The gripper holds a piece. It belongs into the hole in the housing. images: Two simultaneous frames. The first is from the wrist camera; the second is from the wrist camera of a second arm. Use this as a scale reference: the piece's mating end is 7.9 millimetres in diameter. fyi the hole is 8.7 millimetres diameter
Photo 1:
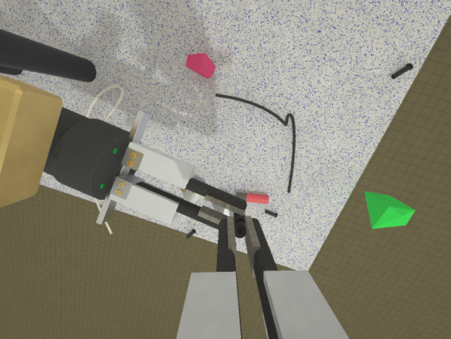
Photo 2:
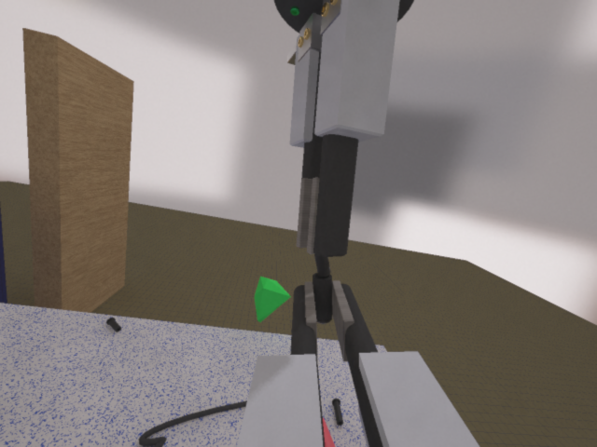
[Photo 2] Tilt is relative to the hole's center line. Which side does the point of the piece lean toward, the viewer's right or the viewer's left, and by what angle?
The viewer's right, 7.6°
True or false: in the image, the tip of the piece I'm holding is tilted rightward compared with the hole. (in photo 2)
True
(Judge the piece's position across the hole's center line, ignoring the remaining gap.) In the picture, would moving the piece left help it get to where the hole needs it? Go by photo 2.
Yes
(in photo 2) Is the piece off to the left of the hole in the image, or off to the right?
It's off to the right.
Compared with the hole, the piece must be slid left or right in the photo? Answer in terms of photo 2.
Left
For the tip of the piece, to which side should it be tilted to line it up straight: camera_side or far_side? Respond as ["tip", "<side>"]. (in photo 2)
["tip", "camera_side"]
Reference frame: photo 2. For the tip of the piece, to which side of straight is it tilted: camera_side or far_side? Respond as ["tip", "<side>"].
["tip", "far_side"]
